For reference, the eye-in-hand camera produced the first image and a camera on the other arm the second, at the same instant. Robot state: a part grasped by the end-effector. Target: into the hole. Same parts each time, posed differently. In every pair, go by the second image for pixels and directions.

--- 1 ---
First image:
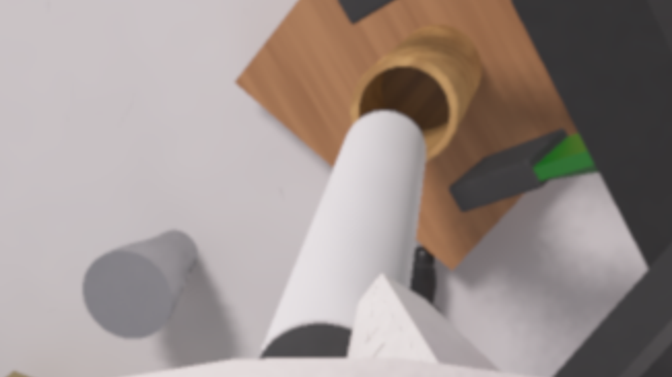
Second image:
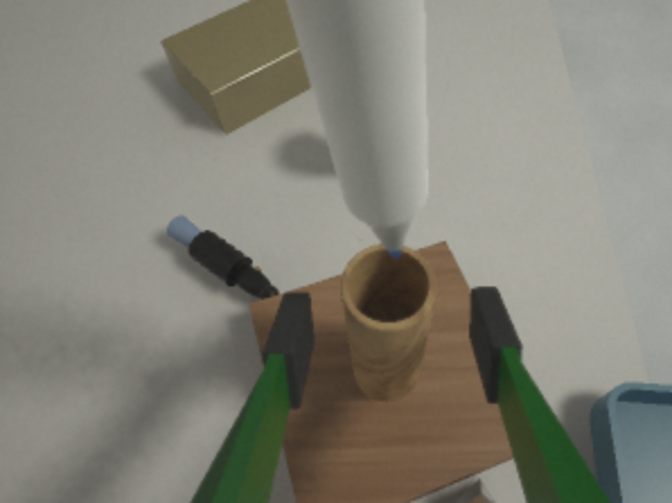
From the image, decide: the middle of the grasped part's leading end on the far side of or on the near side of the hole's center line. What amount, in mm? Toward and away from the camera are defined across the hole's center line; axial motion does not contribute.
1 mm to the near side
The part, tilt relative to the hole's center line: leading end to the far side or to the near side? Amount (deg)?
3° to the far side

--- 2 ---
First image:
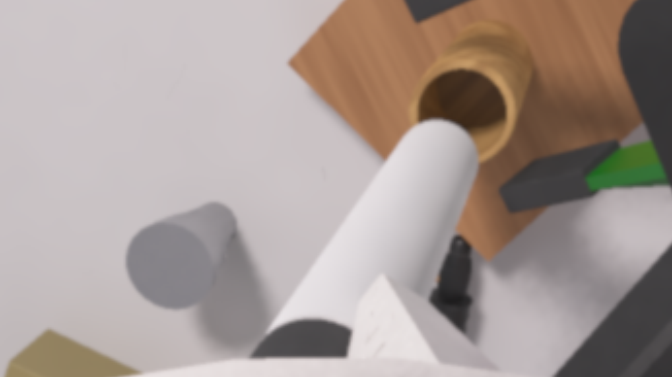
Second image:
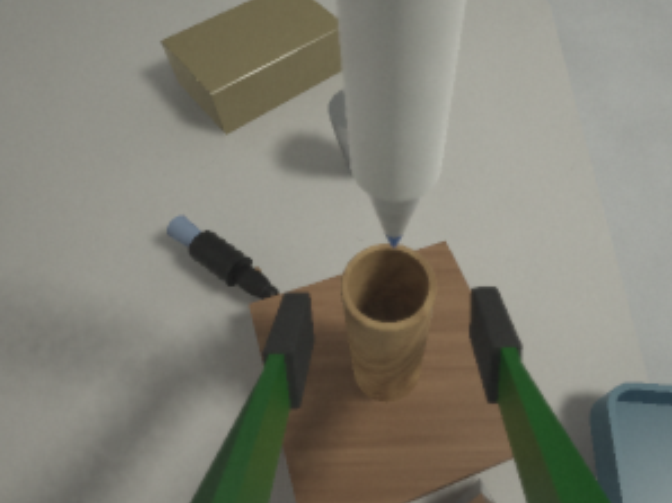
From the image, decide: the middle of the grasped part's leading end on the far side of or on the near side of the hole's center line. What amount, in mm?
1 mm to the near side
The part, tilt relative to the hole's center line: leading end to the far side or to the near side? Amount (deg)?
0°

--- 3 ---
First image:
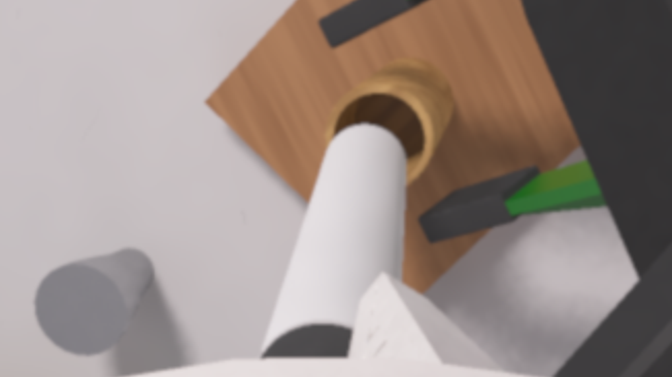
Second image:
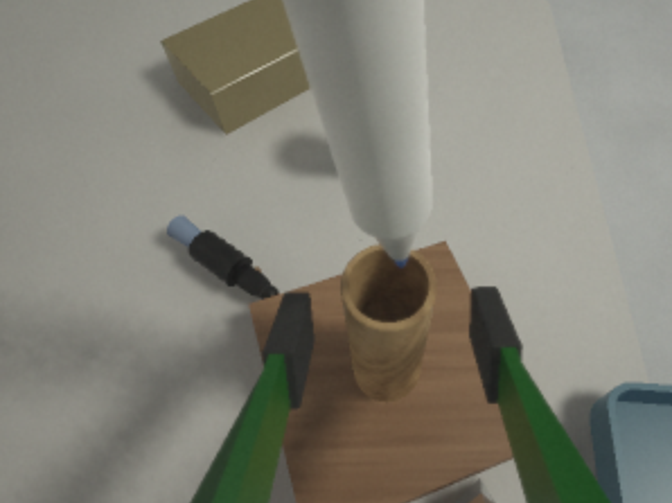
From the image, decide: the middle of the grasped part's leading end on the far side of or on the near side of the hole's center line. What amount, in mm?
1 mm to the near side
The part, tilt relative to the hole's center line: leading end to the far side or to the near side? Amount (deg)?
3° to the far side

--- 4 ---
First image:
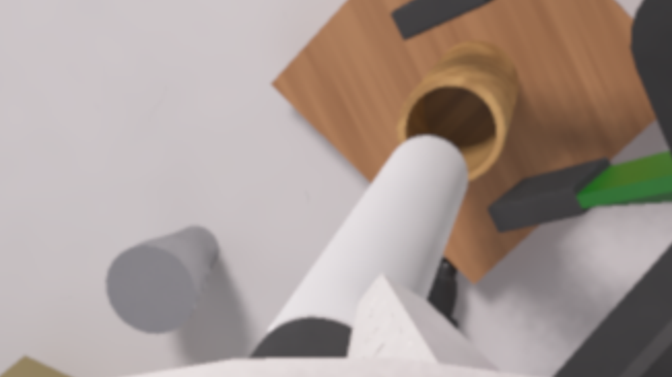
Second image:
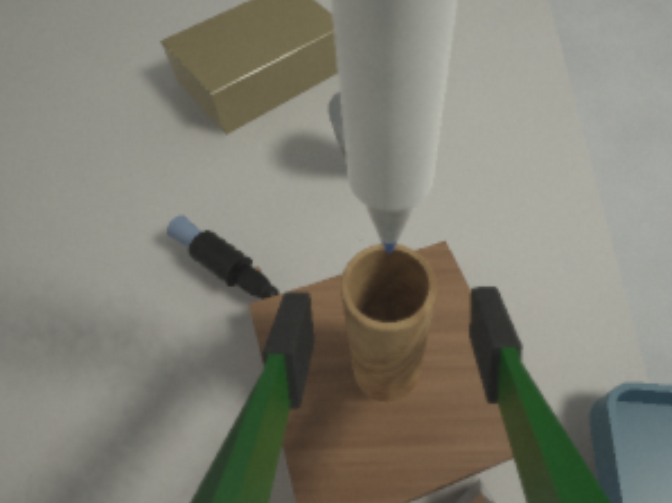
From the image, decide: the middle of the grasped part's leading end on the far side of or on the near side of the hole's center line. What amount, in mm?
0 mm
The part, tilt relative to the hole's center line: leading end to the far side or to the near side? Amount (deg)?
0°

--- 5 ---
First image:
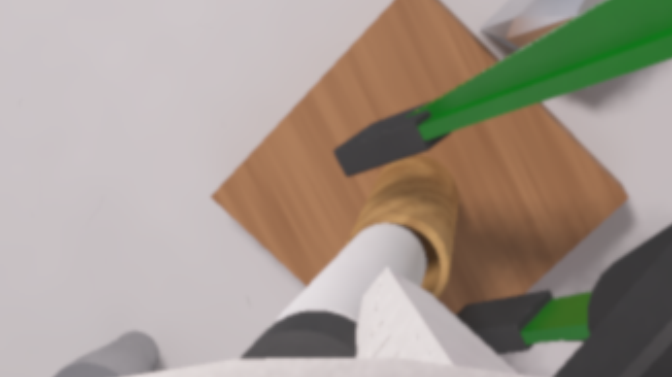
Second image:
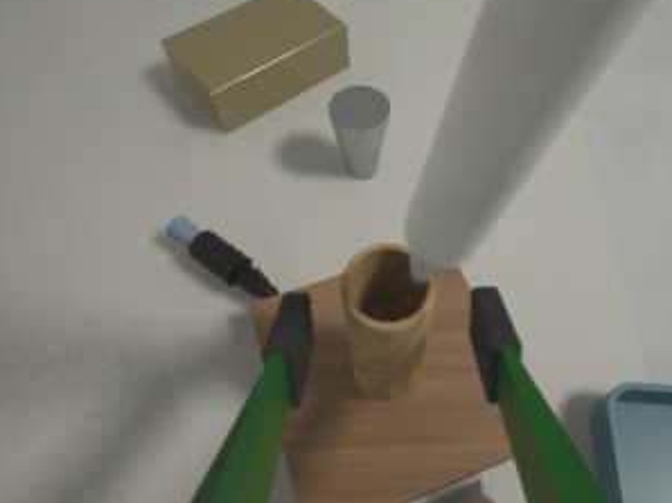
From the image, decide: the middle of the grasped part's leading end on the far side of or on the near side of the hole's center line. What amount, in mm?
3 mm to the near side
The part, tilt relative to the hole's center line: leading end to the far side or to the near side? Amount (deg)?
4° to the far side

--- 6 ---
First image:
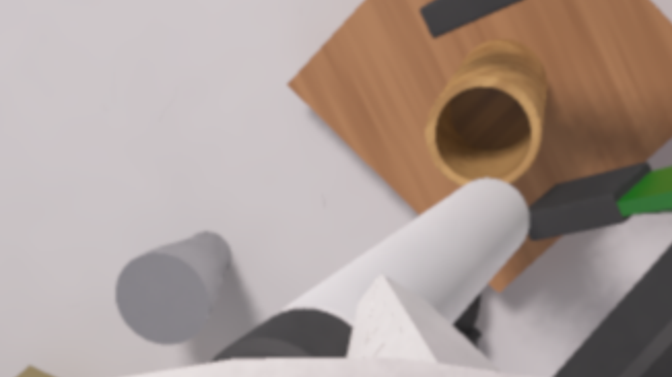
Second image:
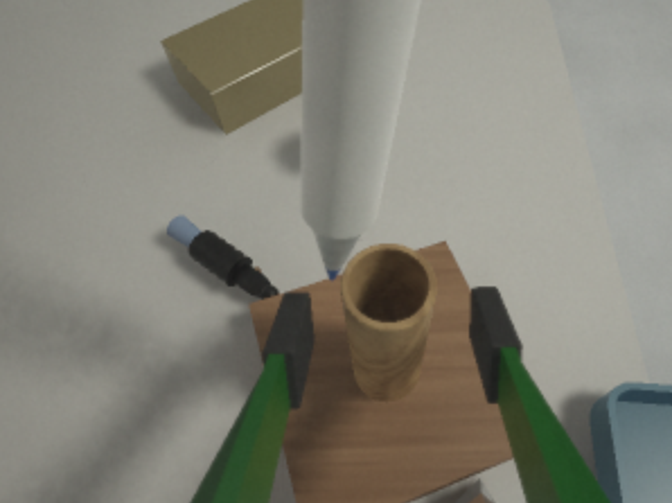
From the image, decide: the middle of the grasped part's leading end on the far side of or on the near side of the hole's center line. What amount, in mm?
0 mm
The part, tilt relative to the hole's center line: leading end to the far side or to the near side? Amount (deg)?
4° to the near side
